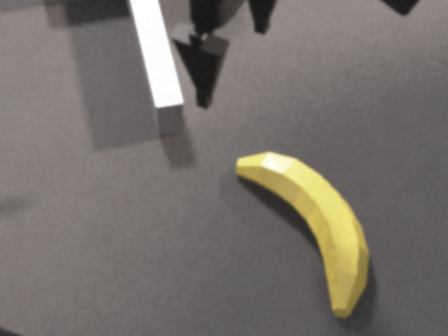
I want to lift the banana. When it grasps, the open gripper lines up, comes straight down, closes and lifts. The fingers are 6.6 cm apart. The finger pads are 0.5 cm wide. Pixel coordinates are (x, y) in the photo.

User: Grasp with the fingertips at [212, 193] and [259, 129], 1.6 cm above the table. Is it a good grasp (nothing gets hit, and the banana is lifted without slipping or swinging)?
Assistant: No
